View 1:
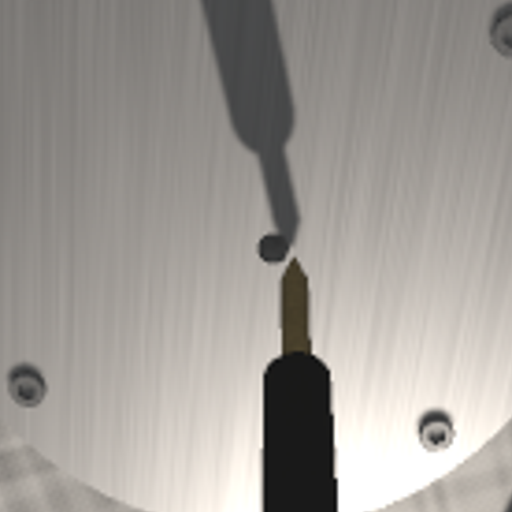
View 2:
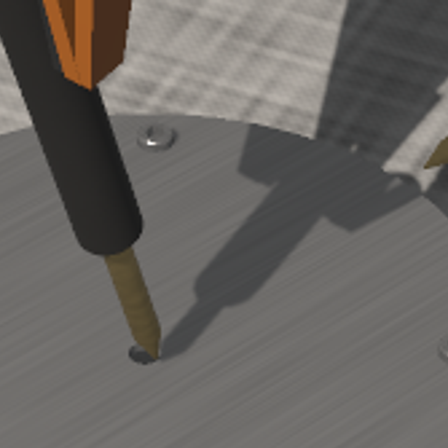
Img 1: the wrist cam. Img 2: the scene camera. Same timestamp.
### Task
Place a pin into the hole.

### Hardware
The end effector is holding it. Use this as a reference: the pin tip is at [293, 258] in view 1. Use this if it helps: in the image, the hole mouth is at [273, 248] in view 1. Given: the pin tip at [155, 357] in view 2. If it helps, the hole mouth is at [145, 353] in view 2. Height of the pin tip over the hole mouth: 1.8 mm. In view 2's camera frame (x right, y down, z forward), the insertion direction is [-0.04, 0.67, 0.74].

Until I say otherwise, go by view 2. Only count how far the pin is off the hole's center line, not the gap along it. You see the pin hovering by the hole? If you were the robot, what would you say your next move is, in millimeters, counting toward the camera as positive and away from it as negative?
-3.1 mm
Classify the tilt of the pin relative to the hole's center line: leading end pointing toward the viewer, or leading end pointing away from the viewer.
Away
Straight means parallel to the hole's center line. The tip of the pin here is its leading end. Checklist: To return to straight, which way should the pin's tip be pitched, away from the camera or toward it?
The tip should be pitched 12° toward the camera.
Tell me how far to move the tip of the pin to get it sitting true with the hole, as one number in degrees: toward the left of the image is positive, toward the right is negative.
11°
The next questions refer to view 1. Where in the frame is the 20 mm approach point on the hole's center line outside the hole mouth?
[271, 286]
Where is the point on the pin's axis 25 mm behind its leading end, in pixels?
[296, 353]
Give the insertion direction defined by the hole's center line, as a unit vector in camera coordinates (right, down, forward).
[0.00, -0.49, 0.87]
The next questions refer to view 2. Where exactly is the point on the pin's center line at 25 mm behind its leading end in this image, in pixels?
[119, 255]
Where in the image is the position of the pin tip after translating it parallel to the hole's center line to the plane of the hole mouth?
[156, 366]
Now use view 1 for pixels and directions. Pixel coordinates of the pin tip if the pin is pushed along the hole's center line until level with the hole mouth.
[293, 255]
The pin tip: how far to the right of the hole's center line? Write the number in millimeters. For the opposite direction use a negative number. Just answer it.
3.4
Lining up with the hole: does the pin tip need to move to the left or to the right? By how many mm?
3.4 mm left
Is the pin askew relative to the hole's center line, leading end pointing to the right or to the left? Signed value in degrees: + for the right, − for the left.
-1
